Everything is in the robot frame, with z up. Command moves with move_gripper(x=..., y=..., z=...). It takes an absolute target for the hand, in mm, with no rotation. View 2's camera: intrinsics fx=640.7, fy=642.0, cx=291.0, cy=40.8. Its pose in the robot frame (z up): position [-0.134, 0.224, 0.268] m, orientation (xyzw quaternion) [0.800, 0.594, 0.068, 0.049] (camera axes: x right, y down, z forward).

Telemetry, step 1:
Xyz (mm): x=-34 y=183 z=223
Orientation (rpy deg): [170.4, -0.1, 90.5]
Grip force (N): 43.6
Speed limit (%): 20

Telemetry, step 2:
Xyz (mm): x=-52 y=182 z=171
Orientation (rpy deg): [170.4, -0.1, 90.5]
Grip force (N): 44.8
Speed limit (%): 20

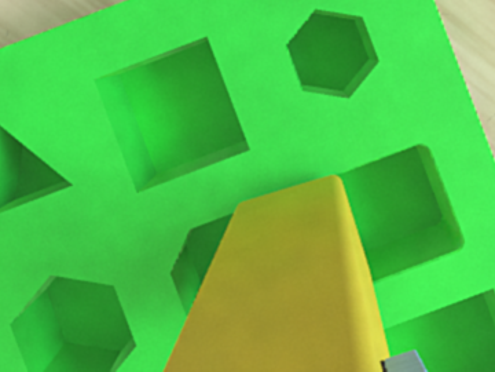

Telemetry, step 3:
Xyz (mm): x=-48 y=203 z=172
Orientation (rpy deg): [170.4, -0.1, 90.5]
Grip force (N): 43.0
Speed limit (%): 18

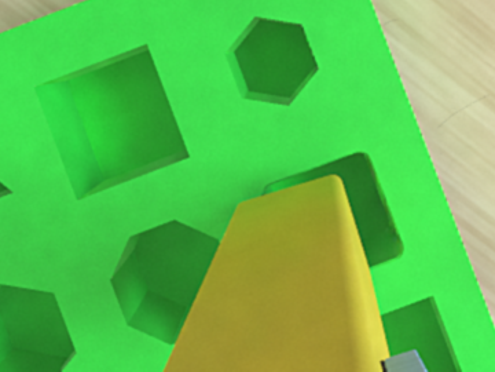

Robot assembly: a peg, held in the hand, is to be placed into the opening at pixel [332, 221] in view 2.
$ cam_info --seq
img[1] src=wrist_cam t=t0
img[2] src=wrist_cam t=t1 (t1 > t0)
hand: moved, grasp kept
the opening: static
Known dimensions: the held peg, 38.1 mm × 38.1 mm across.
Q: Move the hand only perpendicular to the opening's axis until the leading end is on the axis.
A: move_gripper(x=-50, y=215, z=172)

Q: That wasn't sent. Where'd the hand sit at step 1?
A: x=-34 y=183 z=223

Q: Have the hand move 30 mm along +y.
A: move_gripper(x=-48, y=233, z=172)
